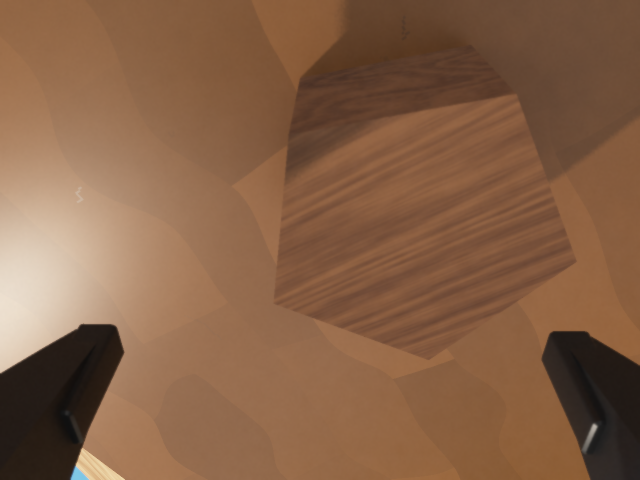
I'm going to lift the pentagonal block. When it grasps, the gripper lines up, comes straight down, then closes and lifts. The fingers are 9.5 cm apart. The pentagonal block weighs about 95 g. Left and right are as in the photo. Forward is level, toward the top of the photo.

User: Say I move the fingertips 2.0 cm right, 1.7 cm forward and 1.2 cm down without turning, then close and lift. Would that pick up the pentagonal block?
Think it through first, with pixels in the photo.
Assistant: Open fingertips: [211, 249] and [635, 254]
Their height above the table: 4.9 cm
Way in: clear.
Between the pads: nothing. They close 0.7 cm short of it.
Answer: No.

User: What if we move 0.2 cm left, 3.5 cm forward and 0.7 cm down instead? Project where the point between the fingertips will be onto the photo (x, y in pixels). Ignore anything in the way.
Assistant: [323, 189]

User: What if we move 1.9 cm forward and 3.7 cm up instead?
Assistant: [330, 424]

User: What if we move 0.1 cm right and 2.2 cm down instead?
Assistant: [336, 282]

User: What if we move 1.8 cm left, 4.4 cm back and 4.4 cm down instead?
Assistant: [277, 343]

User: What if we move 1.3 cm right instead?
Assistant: [388, 343]

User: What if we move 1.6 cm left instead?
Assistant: [259, 340]

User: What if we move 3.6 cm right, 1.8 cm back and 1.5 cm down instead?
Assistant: [464, 351]
